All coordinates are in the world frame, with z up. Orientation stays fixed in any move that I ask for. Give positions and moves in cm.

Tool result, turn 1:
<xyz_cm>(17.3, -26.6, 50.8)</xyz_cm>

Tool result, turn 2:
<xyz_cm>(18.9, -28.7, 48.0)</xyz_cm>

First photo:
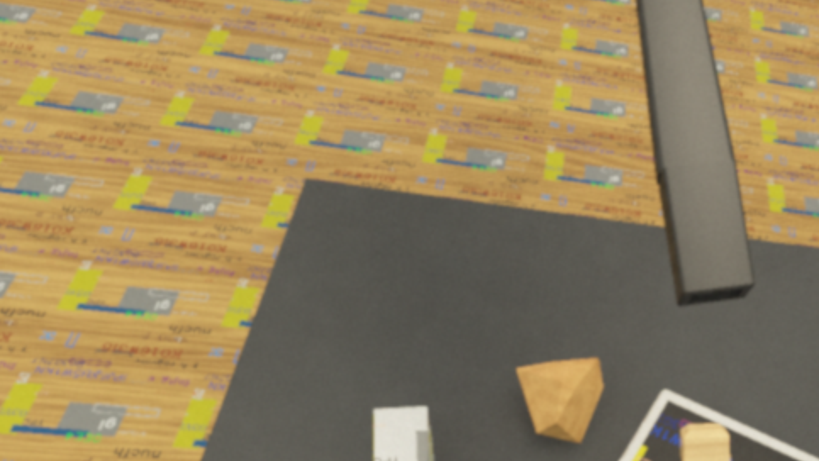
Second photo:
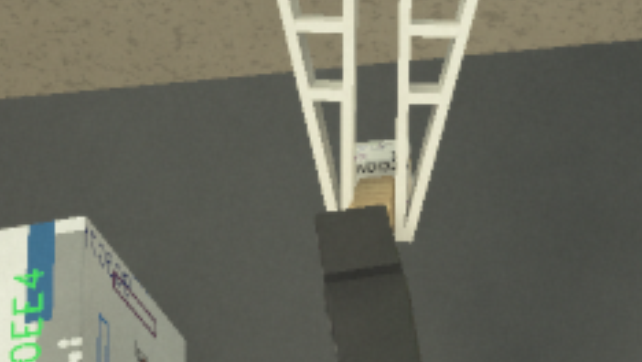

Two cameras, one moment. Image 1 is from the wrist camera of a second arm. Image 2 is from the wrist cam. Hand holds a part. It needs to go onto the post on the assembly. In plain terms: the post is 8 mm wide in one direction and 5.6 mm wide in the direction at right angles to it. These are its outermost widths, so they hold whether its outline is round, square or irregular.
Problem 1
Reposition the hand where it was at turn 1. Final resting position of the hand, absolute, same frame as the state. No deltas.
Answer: (17.3, -26.6, 50.8)
